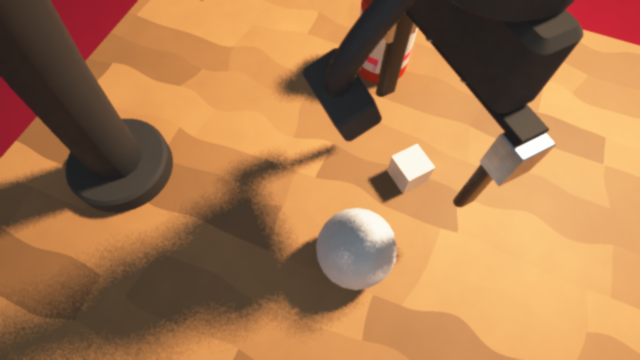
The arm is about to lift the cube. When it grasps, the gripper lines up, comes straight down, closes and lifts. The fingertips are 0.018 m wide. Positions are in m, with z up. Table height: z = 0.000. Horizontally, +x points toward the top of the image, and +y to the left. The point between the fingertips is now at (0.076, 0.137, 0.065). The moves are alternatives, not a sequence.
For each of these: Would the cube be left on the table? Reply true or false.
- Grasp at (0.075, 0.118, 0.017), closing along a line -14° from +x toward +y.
true
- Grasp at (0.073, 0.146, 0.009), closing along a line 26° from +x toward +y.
false
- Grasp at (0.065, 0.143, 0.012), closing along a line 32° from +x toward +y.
false
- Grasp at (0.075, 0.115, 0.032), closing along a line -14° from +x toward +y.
true
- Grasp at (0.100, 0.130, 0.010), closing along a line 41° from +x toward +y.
true
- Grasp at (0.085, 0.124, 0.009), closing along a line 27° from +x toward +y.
false
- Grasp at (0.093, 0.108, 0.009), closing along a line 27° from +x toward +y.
true
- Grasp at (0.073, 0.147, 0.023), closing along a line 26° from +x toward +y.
false
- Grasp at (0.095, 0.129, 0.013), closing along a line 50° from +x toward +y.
true
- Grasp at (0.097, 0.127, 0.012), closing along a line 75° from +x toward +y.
true
